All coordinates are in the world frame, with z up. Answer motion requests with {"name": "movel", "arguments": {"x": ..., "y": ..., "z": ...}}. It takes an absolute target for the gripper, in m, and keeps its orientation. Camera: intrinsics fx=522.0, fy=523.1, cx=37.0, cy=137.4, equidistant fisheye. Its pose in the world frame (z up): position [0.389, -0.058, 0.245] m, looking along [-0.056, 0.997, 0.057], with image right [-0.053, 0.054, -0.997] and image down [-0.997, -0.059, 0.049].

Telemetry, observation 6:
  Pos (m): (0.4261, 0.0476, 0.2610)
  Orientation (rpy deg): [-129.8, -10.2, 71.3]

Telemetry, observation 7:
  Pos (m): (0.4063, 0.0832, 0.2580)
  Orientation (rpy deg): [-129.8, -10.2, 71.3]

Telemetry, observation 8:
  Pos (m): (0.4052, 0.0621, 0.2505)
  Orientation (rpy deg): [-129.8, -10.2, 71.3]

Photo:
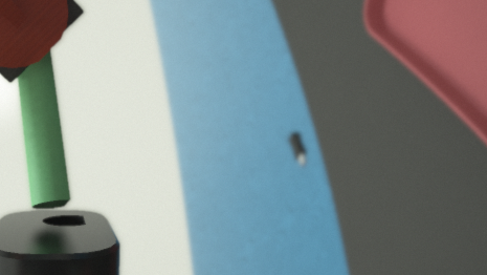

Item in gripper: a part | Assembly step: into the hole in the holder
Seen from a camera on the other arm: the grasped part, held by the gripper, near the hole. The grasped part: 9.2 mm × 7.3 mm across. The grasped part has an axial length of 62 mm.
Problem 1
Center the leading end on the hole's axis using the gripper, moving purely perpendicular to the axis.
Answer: {"name": "movel", "arguments": {"x": 0.4051, "y": 0.0642, "z": 0.2478}}

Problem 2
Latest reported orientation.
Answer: [-129.8, -10.2, 71.3]
